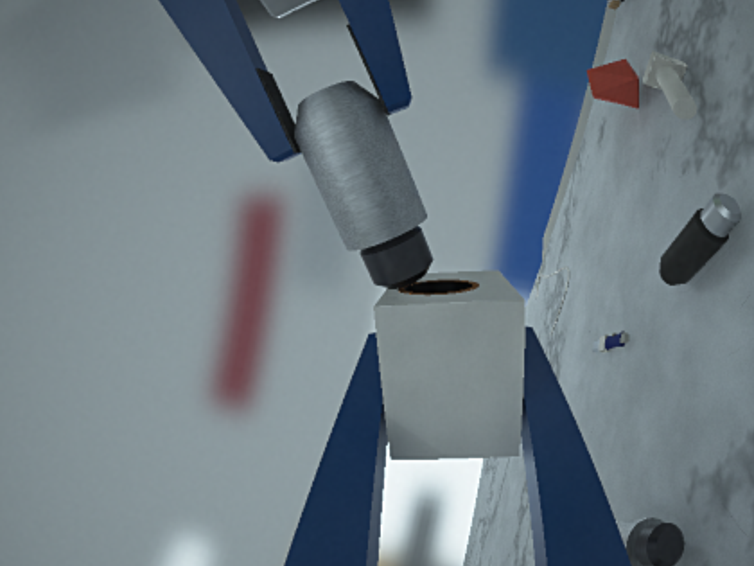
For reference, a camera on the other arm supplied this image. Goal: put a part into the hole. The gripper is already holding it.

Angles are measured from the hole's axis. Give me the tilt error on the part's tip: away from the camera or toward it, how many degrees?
Away from the camera, 11°
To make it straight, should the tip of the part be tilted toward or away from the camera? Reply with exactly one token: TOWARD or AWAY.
TOWARD
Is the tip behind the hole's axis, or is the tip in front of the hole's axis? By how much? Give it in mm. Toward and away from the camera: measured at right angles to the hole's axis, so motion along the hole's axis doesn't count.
Can't tell exactly from this view: somewhere between 2.0 mm behind and 13.0 mm behind. A closer look or another angle would help.
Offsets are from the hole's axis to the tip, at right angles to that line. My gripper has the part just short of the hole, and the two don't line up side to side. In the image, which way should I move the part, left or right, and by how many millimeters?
Right, 8.3 mm
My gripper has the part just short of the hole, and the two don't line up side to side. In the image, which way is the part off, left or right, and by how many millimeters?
Left, 8.3 mm
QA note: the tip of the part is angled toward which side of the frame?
Right
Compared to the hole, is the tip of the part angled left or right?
Right.
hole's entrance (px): (438, 286)
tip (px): (406, 278)
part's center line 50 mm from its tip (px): (330, 103)
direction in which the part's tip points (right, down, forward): [0.36, 0.79, 0.49]
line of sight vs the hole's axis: 80°
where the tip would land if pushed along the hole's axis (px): (407, 286)
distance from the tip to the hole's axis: 9.0 mm
